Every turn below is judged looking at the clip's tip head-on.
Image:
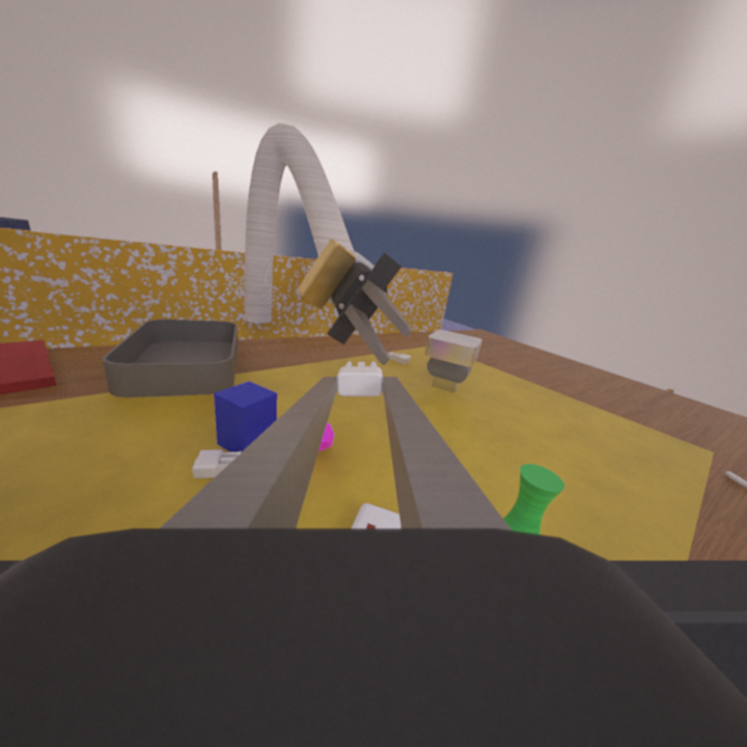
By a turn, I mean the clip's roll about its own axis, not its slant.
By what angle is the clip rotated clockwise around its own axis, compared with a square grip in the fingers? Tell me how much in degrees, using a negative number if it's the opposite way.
0
